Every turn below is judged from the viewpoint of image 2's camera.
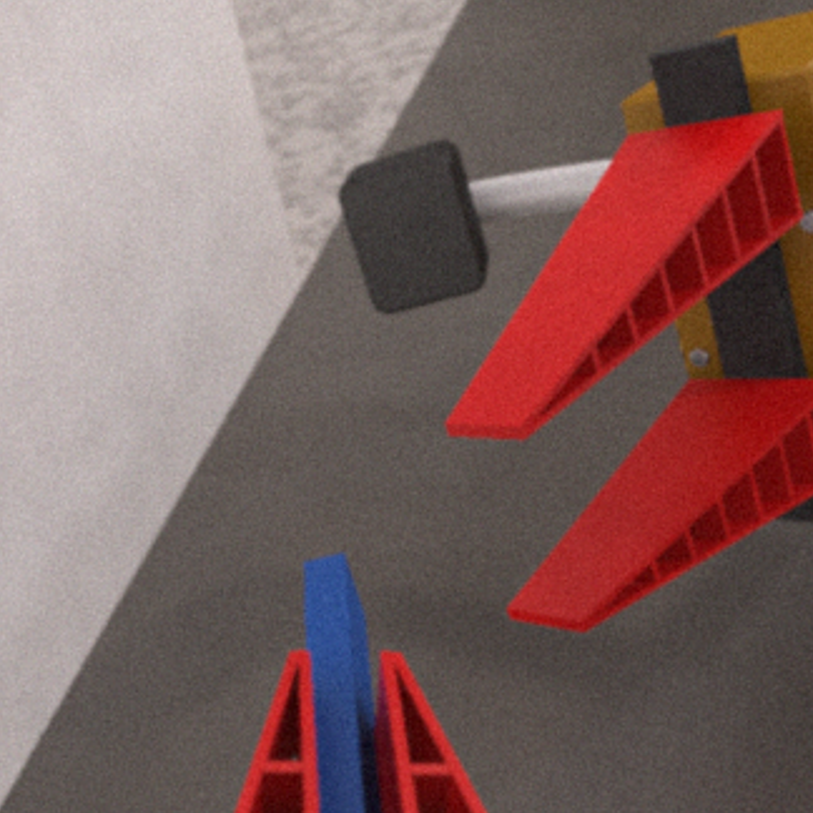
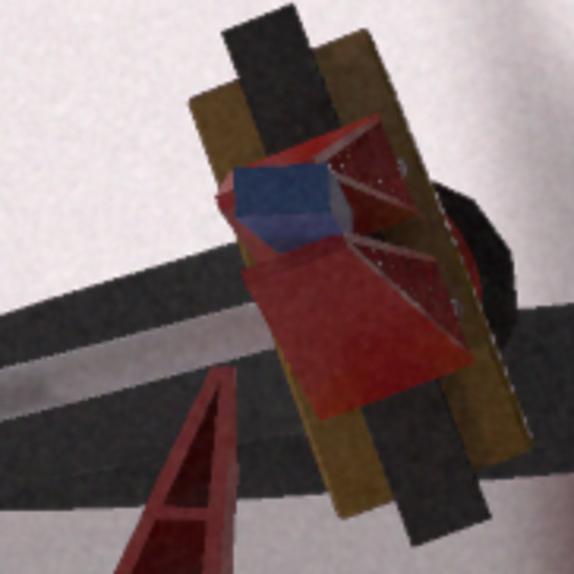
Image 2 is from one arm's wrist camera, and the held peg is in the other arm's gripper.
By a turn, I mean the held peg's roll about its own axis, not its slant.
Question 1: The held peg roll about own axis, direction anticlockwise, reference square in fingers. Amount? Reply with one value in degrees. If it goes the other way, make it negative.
-18
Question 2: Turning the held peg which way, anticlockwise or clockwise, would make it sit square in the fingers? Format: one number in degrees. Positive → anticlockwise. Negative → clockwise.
18
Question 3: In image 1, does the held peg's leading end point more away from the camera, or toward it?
away
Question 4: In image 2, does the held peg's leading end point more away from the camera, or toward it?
toward
